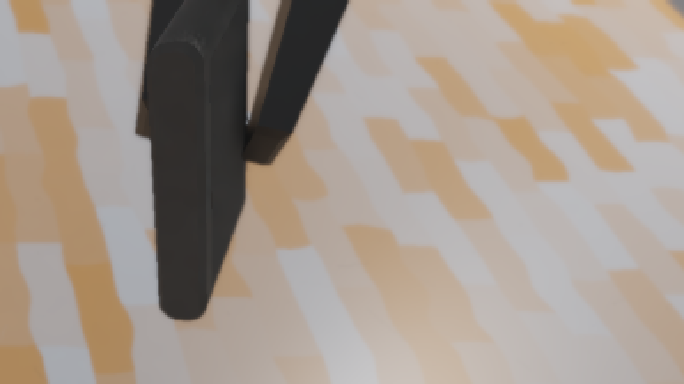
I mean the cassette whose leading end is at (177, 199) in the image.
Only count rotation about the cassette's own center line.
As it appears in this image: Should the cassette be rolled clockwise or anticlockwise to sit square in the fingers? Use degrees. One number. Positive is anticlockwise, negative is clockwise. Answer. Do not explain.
-17
